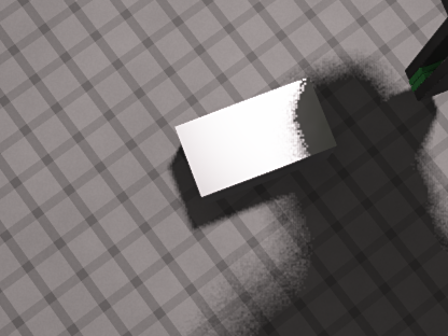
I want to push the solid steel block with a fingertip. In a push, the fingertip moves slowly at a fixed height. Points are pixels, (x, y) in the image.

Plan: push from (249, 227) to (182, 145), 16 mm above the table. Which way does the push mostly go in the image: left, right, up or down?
up

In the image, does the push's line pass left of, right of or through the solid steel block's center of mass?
Left of it

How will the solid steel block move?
It slides, and turns clockwise by about 45° (seen from above).
